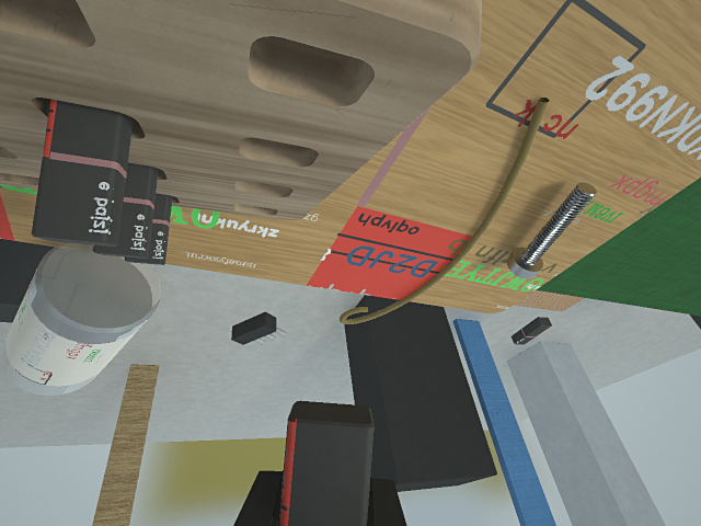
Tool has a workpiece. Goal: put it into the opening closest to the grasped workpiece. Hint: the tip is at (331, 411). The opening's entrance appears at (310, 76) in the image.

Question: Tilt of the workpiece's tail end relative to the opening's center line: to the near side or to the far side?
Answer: Far side

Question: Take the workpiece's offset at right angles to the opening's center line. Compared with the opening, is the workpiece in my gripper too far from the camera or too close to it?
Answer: It's too far from the camera.

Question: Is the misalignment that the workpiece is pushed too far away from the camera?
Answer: Yes

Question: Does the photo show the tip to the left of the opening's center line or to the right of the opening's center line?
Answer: Right

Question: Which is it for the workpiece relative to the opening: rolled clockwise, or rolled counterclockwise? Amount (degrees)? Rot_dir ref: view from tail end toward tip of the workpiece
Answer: 17.6 degrees counterclockwise
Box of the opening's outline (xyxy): [246, 29, 383, 110]
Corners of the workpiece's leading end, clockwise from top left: (296, 400), (368, 405), (372, 424), (289, 418)
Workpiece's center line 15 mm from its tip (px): (325, 494)
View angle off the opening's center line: 58.7 degrees
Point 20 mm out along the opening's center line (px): (301, 183)
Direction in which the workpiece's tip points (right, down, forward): [0.08, -1.00, 0.05]
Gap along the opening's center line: 61 mm
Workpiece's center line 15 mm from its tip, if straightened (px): (326, 496)
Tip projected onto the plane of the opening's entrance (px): (352, 99)
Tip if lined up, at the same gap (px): (283, 421)
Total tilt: 2.8 degrees
